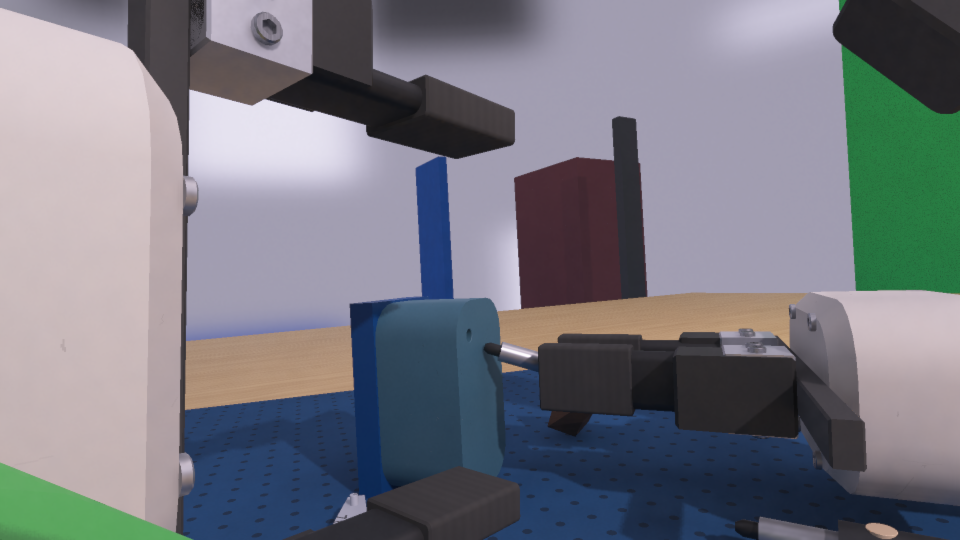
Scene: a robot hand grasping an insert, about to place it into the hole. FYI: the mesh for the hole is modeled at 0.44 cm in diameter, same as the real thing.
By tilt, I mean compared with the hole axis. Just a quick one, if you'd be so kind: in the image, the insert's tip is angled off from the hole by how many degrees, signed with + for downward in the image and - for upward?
-15.5°

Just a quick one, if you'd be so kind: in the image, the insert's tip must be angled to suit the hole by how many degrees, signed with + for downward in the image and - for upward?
+15.5°

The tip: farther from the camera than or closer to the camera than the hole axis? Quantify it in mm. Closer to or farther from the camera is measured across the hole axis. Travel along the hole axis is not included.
Farther, 11.1 mm

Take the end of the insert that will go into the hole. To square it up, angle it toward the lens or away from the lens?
Away from the lens

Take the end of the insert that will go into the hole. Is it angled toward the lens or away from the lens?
Toward the lens
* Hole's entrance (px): [469, 335]
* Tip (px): [484, 346]
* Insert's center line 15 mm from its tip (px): [525, 358]
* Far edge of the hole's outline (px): [472, 335]
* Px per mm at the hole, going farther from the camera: 1.3
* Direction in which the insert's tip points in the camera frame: [-0.96, -0.27, -0.01]

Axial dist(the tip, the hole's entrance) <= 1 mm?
Yes
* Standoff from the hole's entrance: 0.8 mm
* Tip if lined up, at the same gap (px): [471, 335]
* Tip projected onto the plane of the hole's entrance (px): [482, 346]
